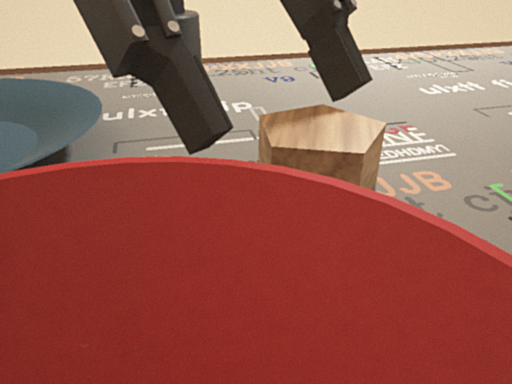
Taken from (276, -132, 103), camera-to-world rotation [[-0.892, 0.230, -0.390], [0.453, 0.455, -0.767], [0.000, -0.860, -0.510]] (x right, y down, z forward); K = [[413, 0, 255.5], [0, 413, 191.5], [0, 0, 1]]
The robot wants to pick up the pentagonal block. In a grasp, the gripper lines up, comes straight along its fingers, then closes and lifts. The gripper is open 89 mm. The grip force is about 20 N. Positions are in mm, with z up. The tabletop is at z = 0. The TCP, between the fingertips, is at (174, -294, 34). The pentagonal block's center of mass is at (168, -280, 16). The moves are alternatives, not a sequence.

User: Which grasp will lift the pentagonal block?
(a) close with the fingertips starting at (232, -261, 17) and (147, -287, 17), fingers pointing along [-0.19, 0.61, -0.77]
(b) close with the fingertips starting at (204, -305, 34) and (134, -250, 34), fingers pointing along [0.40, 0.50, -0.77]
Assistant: (b)

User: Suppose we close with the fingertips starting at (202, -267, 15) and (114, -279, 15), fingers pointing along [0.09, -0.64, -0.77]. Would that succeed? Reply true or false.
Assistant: true

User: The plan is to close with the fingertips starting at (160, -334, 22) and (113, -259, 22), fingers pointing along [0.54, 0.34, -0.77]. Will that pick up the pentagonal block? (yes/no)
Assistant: no

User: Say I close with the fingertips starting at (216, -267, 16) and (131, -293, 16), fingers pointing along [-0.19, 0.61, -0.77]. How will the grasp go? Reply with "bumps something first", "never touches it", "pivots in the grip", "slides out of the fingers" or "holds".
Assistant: holds

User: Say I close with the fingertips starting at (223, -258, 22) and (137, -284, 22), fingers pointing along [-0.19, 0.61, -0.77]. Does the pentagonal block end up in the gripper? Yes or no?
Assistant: Yes

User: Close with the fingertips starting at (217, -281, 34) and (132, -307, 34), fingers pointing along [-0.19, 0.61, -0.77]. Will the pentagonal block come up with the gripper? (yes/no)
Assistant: no
